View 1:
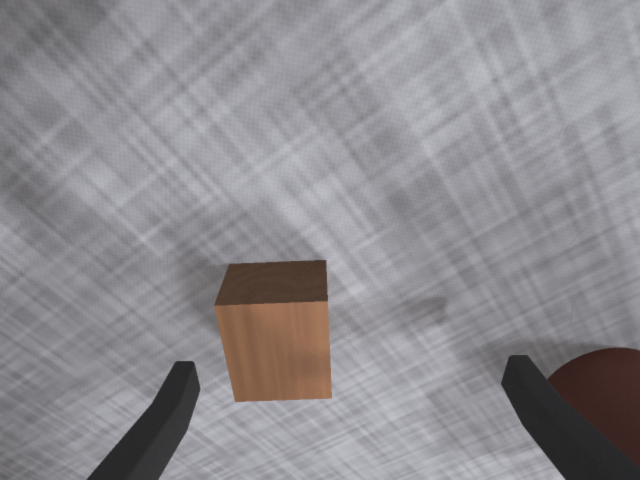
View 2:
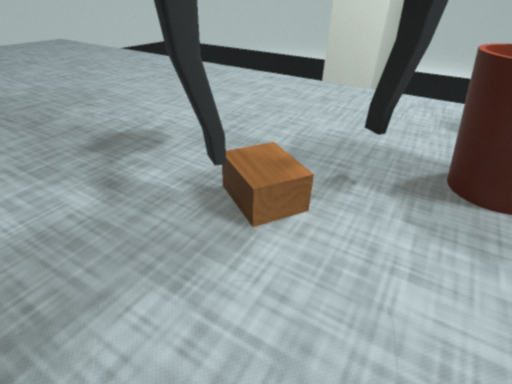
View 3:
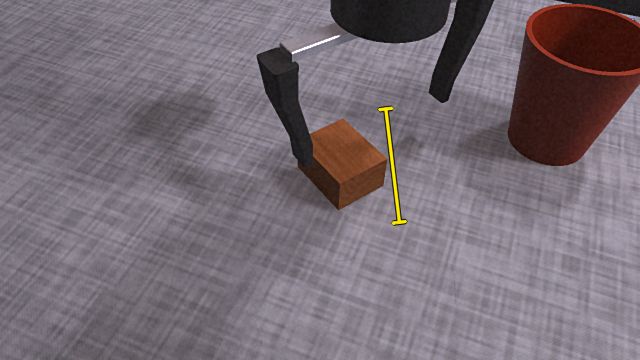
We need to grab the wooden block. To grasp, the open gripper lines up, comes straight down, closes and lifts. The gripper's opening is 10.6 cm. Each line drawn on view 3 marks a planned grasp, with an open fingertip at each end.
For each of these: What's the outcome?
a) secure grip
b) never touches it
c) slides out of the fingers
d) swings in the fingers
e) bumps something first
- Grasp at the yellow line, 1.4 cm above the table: c
